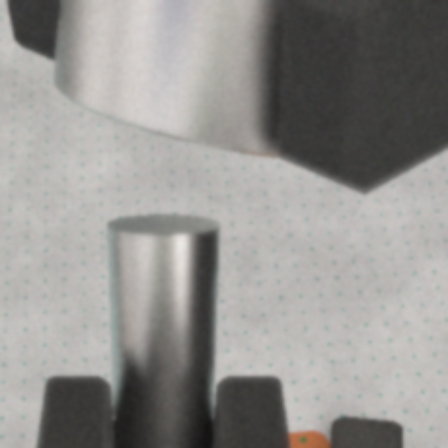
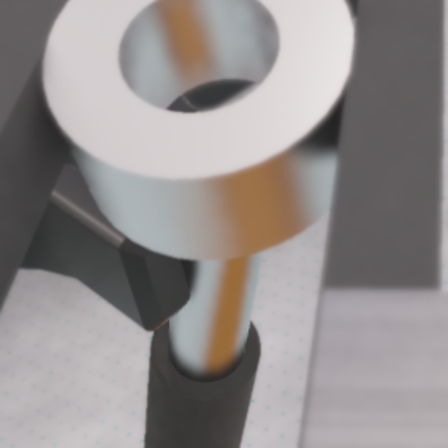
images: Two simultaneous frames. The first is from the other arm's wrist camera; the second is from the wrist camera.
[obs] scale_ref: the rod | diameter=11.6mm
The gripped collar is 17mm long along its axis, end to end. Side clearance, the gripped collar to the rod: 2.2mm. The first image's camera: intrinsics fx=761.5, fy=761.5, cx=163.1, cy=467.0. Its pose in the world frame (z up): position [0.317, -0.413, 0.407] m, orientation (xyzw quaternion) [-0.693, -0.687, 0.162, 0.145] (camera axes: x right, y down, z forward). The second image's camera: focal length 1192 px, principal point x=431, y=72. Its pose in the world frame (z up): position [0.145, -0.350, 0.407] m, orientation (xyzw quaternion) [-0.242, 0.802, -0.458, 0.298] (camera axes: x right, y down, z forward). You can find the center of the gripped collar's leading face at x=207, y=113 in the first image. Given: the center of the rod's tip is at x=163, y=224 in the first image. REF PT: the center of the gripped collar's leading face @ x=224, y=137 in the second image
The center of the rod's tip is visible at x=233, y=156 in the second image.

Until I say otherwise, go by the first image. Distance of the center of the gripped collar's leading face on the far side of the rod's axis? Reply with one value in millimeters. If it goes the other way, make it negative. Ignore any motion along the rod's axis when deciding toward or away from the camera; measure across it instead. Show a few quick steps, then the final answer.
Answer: The first image: leading end at x=207, y=113, rod at x=163, y=224
The second image: leading end at x=224, y=137, rod at x=233, y=156
Let g be the gap along the axis, d the offset away from the first image's camera, and s the offset to the right in the first image
s ≈ 4.3 mm
In the first image it looks 10.5 mm out along the axis: 0.98 g + 0.18 d = 10.5
In the second image it looks -1.2 mm across the axis (right is positive): 0.73 d - 0.68 s = -1.2
Solving: g = 10.3 mm, d = 2.4 mm
So: 2.4
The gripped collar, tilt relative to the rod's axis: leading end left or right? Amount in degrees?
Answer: 11 deg left
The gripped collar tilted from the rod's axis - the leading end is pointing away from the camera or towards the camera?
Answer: Away
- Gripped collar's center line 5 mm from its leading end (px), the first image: x=219, y=57
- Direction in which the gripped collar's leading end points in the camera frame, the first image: [-0.19, 0.80, 0.56]
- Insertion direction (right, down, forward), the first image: [0.00, 0.88, 0.47]
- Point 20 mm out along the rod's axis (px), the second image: x=248, y=51
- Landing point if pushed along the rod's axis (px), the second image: x=218, y=188
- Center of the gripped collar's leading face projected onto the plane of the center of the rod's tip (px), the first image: x=205, y=220
